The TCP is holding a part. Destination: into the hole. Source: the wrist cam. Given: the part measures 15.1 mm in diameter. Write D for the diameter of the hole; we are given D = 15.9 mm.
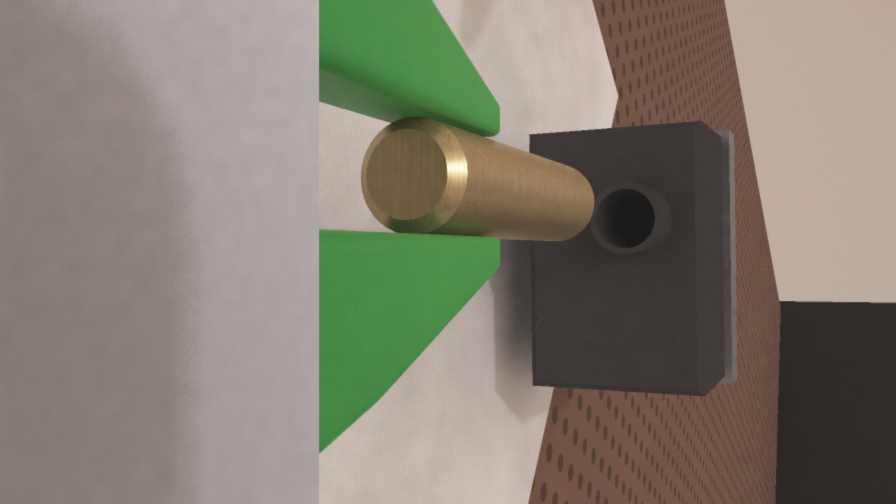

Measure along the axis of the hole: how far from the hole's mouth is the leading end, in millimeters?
Can't tell exactly from nearly end-on: roughly 45 to 68 mm. A side view would settle it.

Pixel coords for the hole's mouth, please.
(624, 218)

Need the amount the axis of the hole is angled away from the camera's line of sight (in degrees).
14.1°

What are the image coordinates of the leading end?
(559, 203)

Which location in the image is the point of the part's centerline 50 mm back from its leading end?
(461, 184)

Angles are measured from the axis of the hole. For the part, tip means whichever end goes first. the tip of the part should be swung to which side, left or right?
right

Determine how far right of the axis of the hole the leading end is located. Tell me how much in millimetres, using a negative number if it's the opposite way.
2.1

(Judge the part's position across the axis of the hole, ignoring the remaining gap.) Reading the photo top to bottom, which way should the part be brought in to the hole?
Toward the bottom

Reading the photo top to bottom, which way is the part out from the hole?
Toward the top

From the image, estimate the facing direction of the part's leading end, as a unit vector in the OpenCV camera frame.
[0.40, 0.00, 0.91]

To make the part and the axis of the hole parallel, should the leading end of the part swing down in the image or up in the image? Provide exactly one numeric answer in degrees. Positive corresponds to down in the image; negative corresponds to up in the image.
-0.5

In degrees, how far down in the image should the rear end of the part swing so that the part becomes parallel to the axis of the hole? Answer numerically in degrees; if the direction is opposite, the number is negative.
0.5

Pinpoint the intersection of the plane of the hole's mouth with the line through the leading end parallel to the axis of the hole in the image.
(632, 213)
